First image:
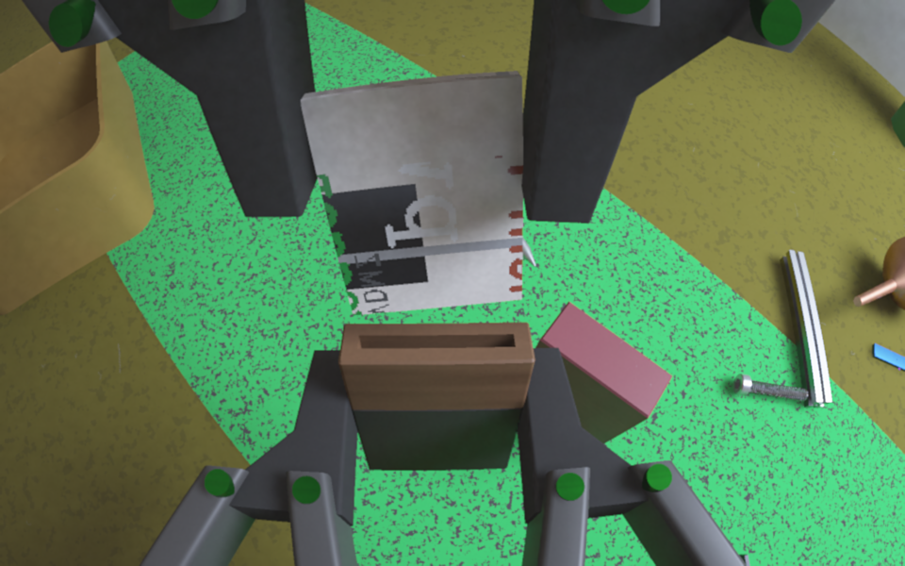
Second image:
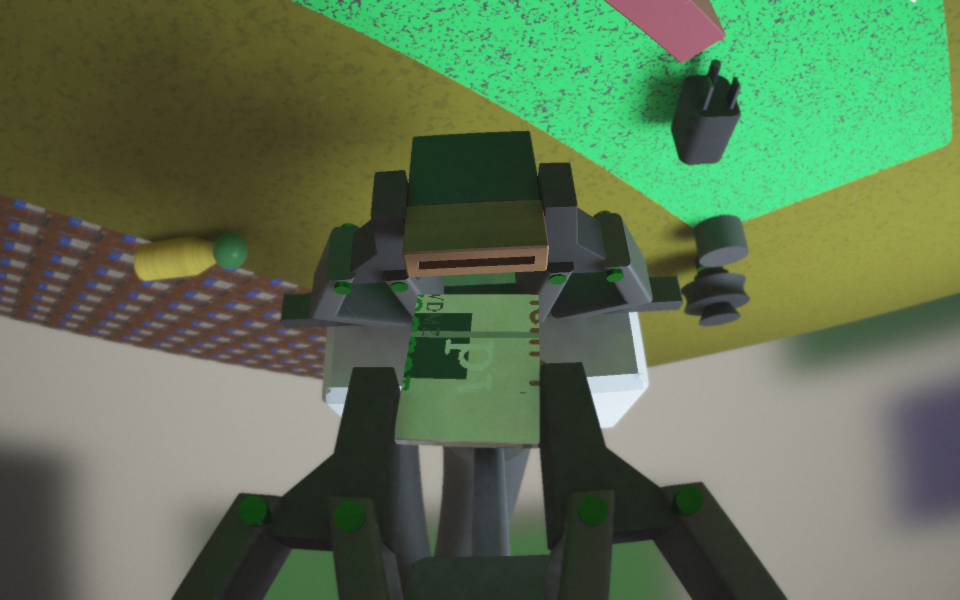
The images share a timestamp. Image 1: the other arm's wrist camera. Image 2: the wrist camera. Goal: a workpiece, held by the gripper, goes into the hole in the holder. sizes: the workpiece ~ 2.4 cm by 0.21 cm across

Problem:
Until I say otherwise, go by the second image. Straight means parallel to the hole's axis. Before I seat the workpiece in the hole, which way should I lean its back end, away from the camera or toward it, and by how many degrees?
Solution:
Away from the camera, by 5 degrees.

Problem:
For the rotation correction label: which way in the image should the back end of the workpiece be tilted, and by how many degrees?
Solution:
Right, 5°

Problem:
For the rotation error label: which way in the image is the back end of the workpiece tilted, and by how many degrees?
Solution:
Left, 5°

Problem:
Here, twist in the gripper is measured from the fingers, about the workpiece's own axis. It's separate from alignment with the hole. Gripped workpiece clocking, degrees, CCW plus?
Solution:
+4°

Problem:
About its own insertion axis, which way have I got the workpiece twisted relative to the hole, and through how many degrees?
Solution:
Counterclockwise, through 2 degrees.
